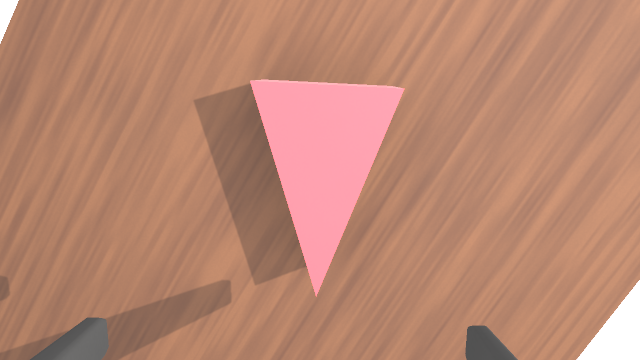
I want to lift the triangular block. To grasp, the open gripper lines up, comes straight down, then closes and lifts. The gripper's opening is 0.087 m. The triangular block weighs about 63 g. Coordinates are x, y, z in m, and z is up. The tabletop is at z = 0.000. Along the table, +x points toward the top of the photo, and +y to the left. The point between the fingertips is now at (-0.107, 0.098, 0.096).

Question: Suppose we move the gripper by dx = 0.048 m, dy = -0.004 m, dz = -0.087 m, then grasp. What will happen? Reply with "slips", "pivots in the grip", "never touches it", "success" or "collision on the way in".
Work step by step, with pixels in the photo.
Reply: Open fingertips: (204, 108) and (425, 111)
Their height above the table: 0.009 m
Way in: clear.
The fingers overlap it by 0.026 m from their tips.
Width at the pads: 0.047 m
Once gripped, the pads press on it about 20° from head-on.
Weight: about 63 g
Center of mass: (323, 152), 0.015 m horizontally from the middle of where it's gripped
The pads can hold that.
Answer: success

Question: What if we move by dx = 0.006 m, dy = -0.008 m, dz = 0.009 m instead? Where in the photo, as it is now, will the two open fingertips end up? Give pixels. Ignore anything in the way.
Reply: (124, 331) and (516, 340)

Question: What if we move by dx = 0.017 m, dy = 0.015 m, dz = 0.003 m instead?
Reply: (29, 275) and (407, 282)
